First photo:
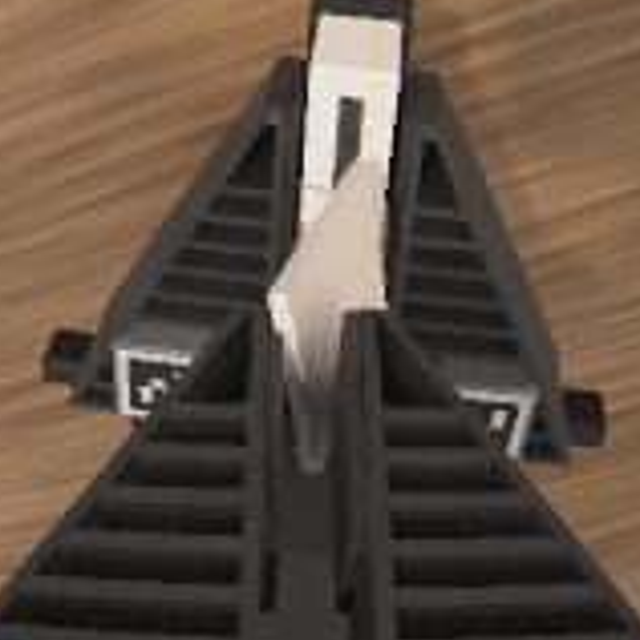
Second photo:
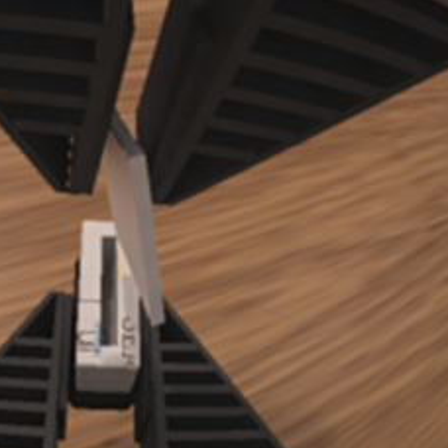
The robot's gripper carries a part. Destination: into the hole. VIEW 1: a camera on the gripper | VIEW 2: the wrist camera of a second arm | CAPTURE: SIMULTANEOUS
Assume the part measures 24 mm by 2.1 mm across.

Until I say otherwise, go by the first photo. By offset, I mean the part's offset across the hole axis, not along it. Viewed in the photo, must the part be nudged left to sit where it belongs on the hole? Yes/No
Yes
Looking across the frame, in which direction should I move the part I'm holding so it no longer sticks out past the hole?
To the left.
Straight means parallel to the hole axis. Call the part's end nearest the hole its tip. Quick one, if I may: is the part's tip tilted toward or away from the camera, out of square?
Away
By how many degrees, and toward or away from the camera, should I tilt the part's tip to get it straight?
11 degrees, toward the camera.
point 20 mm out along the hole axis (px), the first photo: (332, 273)
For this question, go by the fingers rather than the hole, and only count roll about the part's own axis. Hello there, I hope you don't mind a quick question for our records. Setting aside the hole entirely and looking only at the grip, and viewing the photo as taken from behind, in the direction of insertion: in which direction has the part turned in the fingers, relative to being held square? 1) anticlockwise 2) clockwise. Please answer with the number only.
1
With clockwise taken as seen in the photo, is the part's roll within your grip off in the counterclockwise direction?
Yes
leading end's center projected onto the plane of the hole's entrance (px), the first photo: (375, 195)
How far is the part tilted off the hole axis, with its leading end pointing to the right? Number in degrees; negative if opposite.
12
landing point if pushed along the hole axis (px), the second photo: (132, 303)
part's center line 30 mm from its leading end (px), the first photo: (300, 379)
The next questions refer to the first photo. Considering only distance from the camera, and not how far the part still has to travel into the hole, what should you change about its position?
Move it closer to the camera
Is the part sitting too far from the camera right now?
Yes
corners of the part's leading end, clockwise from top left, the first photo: (351, 162), (367, 162), (388, 321), (374, 321)
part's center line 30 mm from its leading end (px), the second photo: (113, 125)
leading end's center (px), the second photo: (138, 274)
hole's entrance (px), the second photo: (109, 287)
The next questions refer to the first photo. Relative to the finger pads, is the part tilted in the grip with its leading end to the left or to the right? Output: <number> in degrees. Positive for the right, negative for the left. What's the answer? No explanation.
19
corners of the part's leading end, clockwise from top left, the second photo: (115, 233), (126, 230), (164, 323), (152, 326)
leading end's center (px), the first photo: (371, 245)
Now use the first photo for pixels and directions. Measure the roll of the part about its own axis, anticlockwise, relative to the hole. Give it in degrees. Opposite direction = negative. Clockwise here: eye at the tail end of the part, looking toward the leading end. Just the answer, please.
14
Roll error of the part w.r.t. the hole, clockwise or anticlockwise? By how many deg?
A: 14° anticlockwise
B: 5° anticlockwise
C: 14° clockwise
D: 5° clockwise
A
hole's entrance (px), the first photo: (345, 173)
